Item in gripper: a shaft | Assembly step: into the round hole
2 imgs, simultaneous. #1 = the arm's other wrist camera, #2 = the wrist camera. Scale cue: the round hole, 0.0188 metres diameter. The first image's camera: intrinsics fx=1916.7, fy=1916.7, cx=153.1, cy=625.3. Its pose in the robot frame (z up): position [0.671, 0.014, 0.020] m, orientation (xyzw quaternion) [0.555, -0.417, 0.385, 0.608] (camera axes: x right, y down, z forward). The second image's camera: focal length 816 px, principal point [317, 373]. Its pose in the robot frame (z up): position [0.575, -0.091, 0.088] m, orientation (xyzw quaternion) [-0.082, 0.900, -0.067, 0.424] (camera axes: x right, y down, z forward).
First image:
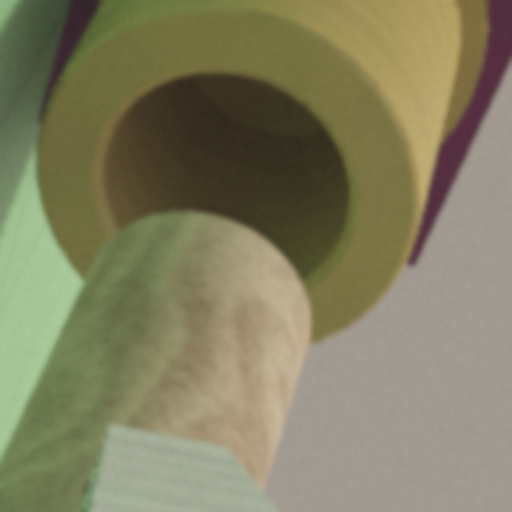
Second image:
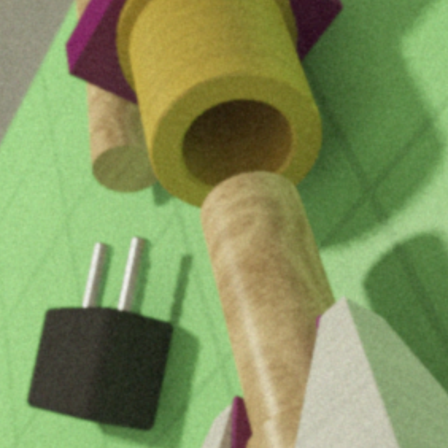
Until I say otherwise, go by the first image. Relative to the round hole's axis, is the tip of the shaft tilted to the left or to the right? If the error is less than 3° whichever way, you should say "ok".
ok
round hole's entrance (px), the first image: [223, 194]
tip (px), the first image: [196, 314]
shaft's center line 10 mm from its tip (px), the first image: [163, 398]
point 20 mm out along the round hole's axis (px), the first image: [164, 344]
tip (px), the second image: [251, 211]
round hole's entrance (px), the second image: [238, 149]
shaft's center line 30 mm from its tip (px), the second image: [296, 366]
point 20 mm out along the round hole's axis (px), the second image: [263, 235]
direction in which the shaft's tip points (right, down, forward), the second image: [-0.25, -0.81, 0.53]
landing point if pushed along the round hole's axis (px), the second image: [232, 145]
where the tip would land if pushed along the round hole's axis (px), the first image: [239, 201]
